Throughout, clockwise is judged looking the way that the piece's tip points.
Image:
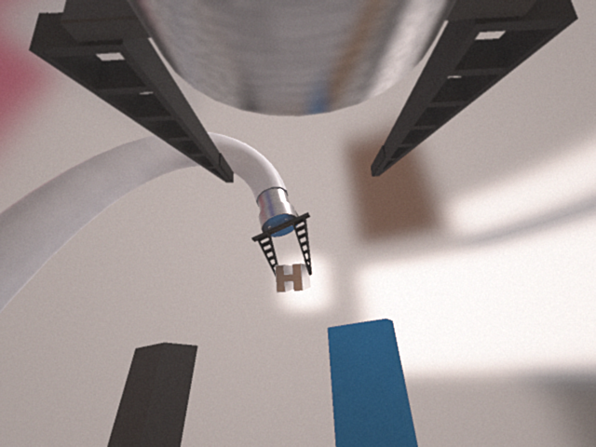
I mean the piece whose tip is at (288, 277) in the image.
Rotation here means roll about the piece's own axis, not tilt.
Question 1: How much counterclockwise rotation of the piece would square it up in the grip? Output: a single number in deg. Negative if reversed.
-17.9
